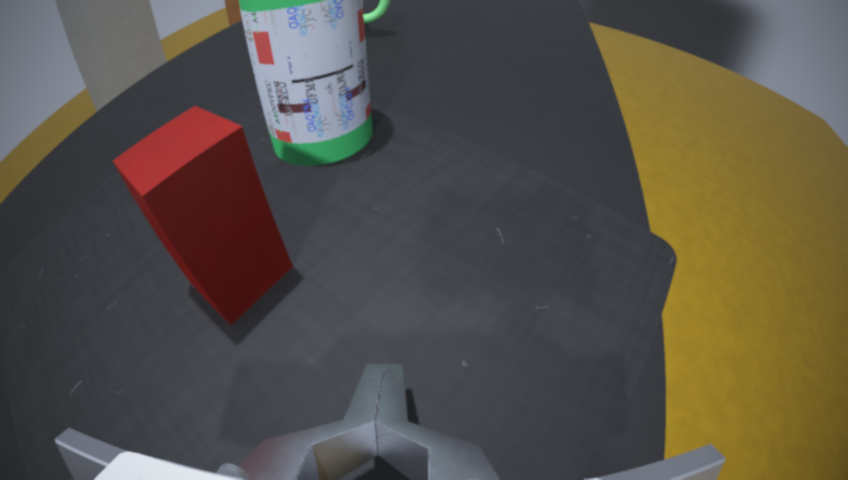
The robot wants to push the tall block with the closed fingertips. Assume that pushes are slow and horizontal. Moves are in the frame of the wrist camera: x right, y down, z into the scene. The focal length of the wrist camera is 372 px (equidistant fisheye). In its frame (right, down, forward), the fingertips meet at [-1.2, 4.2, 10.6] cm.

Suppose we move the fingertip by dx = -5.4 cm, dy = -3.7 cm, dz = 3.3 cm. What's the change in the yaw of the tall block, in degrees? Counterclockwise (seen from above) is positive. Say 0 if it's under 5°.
17

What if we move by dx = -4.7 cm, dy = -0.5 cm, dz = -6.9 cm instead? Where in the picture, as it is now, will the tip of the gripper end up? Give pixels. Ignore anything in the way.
[87, 454]

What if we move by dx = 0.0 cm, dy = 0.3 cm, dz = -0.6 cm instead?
[383, 396]

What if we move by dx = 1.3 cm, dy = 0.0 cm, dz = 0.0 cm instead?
[428, 380]
